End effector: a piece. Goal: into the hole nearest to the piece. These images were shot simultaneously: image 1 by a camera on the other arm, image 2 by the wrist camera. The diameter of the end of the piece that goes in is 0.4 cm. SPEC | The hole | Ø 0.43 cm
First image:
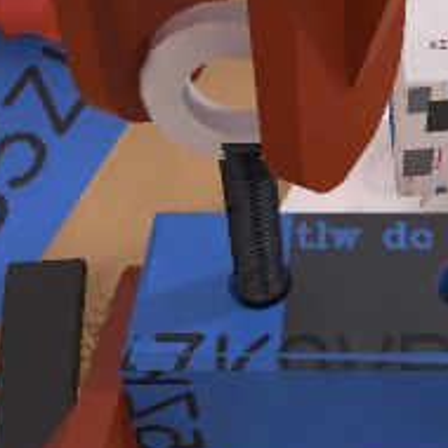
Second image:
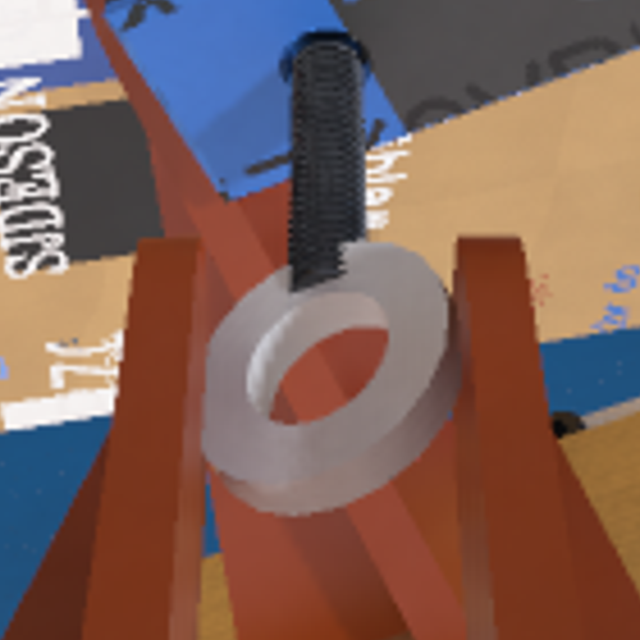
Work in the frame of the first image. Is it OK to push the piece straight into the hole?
Yes. It's lined up and straight, so push it straight in.
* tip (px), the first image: (260, 282)
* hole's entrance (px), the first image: (260, 282)
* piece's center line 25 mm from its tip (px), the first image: (234, 42)
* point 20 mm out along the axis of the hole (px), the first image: (239, 98)
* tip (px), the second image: (327, 68)
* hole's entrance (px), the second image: (325, 65)
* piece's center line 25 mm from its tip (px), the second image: (329, 442)
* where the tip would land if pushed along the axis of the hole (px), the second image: (327, 66)
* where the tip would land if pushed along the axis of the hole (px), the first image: (261, 283)
